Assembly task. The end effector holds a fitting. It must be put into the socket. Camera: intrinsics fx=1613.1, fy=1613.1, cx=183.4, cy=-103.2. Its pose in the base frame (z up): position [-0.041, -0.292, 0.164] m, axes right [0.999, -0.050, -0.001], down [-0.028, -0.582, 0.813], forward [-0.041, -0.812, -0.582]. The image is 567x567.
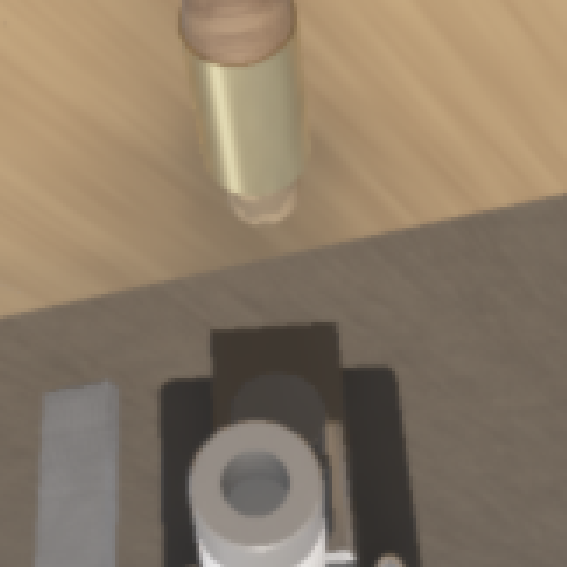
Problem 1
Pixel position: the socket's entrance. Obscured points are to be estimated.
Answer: [255, 482]
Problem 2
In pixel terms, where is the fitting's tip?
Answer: [263, 194]
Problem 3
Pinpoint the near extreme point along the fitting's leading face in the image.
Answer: [266, 225]
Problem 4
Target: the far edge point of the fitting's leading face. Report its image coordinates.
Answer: [260, 163]
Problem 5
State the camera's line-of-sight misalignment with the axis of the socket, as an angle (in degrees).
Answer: 23.2 degrees
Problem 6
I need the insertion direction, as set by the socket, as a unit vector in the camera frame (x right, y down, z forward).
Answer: [0.08, 0.68, 0.73]
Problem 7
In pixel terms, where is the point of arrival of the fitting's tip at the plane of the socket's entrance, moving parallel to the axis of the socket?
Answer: [282, 421]
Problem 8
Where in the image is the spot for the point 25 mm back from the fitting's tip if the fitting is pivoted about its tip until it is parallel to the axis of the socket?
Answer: [250, 39]
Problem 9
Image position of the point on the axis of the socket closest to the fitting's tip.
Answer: [229, 262]
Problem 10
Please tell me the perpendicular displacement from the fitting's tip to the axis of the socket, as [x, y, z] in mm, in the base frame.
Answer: [-3.5, 0.9, 7.5]
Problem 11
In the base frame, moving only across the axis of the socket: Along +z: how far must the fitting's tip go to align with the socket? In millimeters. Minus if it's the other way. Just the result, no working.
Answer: 7.5
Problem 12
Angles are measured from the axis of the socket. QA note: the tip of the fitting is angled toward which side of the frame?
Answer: Right
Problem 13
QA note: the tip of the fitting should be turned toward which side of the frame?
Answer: Left
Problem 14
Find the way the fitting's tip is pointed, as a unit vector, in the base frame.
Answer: [0.07, -0.99, 0.13]
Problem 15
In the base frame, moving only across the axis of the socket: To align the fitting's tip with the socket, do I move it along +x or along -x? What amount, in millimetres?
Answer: -x, 3.5 mm
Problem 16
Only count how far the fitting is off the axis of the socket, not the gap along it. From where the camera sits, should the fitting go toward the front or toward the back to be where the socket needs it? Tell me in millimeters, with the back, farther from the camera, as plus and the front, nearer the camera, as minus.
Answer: -7.3 mm
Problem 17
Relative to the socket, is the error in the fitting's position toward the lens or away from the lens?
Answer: Away from the lens
